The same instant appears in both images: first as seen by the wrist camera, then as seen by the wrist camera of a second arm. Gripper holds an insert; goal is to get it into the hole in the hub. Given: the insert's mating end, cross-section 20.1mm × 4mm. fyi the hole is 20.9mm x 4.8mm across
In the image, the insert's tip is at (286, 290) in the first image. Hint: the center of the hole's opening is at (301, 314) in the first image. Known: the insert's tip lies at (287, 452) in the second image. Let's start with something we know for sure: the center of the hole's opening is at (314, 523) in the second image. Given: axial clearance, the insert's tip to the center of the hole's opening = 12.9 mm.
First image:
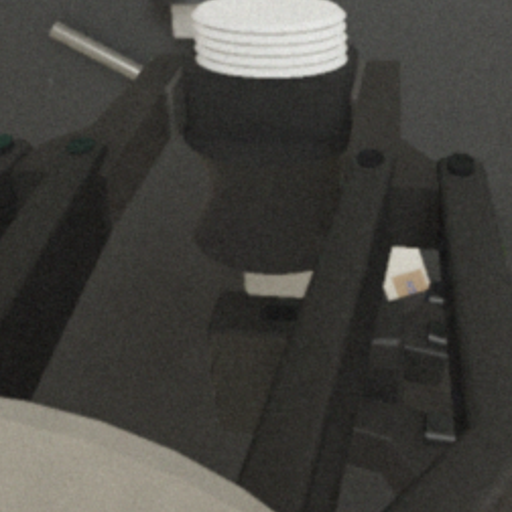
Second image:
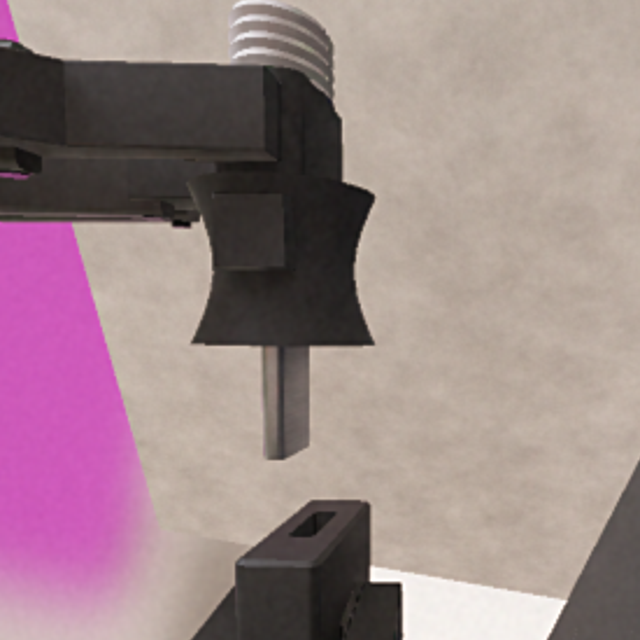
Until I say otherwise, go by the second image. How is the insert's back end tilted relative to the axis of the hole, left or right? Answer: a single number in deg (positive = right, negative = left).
0

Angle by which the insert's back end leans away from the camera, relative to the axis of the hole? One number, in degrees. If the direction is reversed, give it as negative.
0

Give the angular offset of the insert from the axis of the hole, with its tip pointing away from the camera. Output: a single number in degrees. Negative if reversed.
0

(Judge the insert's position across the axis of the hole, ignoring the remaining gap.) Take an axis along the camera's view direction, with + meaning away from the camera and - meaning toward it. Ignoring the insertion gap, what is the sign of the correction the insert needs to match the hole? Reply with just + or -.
-

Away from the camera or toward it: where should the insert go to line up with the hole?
Toward it

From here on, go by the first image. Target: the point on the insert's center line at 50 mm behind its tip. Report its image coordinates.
(274, 110)

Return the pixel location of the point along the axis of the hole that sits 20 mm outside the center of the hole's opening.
(297, 250)

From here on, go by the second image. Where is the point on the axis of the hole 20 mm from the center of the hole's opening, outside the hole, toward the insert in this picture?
(313, 415)

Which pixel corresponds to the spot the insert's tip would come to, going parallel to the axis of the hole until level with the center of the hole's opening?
(288, 520)

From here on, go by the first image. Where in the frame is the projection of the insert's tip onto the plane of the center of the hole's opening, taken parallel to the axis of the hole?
(289, 331)
